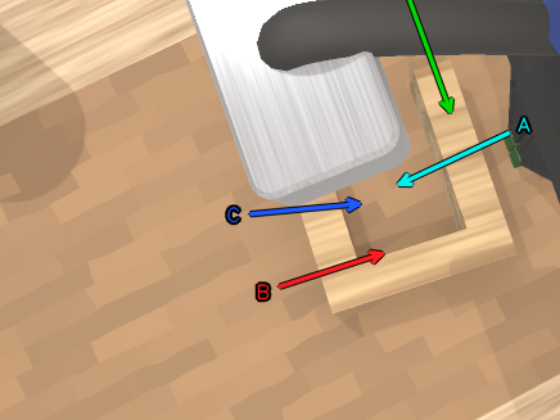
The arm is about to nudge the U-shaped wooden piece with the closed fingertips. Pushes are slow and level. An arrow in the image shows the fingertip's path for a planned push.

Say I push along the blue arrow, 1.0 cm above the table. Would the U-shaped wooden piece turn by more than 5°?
No.
